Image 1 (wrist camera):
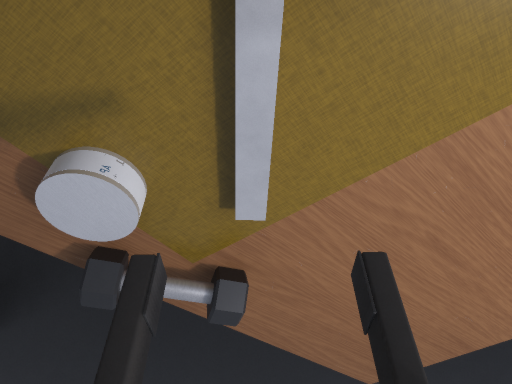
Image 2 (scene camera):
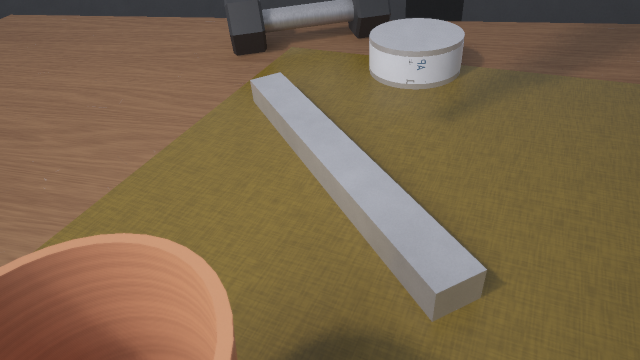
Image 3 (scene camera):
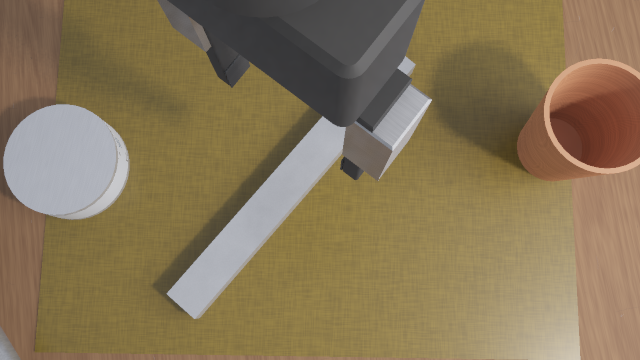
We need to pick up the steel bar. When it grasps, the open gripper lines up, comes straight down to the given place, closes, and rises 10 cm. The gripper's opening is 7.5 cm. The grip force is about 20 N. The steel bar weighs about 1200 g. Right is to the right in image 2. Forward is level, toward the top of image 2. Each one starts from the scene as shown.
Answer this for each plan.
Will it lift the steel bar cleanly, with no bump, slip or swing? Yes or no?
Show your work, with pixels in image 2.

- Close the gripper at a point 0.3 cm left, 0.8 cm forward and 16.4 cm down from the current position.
Open fingertips: (285, 183) and (380, 147)
Their height above the table: 0.5 cm
Way in: clear.
The fingers overlap it by 1.6 cm from their tips.
Width at the pads: 2.9 cm
Once gripped, the pads press on it head-on.
Weight: about 1200 g
Center of mass: (332, 158), 0.0 cm horizontally from the middle of where it's gripped
The pads can hold that.
Answer: Yes

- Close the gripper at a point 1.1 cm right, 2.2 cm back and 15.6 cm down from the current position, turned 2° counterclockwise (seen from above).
Open fingertips: (305, 204) and (406, 161)
Their height above the table: 1.3 cm
Way in: clear.
The fingers overlap it by 0.8 cm from their tips.
Width at the pads: 2.9 cm
Once gripped, the pads press on it about 5° from head-on.
Weight: about 1200 g
Center of mass: (332, 158), 3.4 cm horizontally from the middle of where it's gripped
That's more twist than the pads can resist.
Answer: No

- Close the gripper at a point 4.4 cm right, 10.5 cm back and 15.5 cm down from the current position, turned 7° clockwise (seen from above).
Open fingertips: (368, 314) and (506, 260)
Their height above the table: 1.3 cm
Way in: clear.
The fingers overlap it by 0.8 cm from their tips.
Width at the pads: 2.8 cm
Once gripped, the pads press on it head-on.
Weight: about 1200 g
Center of mass: (332, 158), 12.4 cm horizontally from the middle of where it's gripped
That's more twist than the pads can resist.
Answer: No

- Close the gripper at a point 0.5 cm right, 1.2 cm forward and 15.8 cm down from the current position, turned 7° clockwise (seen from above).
Open fingertips: (294, 169) and (394, 140)
Their height above the table: 1.1 cm
Way in: clear.
The fingers overlap it by 1.0 cm from their tips.
Width at the pads: 2.8 cm
Once gripped, the pads press on it head-on.
Weight: about 1200 g
Center of mass: (332, 158), 0.1 cm horizontally from the middle of where it's gripped
The pads can hold that.
Answer: Yes

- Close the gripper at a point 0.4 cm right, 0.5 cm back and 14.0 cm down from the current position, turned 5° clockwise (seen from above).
Open fingertips: (289, 163) and (396, 130)
Their height above the table: 2.9 cm
Way in: clear.
Between the pads: nothing. They close 0.8 cm short of it.
Answer: No

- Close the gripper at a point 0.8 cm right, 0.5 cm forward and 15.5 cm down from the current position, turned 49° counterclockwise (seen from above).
Open fingertips: (340, 191) and (358, 127)
Their height above the table: 1.4 cm
Way in: a finger hits the steel bar at (352, 185).
Answer: No

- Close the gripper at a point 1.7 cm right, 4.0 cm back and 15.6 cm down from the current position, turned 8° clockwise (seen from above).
Open fingertips: (310, 219) and (426, 184)
Their height above the table: 1.2 cm
Way in: clear.
The fingers overlap it by 0.8 cm from their tips.
Width at the pads: 2.9 cm
Once gripped, the pads press on it head-on.
Weight: about 1200 g
Center of mass: (332, 158), 5.4 cm horizontally from the middle of where it's gripped
That's more twist than the pads can resist.
Answer: No

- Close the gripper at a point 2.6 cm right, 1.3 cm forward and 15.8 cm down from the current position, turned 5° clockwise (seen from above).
Open fingertips: (326, 166) and (423, 136)
Their height above the table: 1.1 cm
Way in: a finger hits the steel bar at (329, 161).
Answer: No
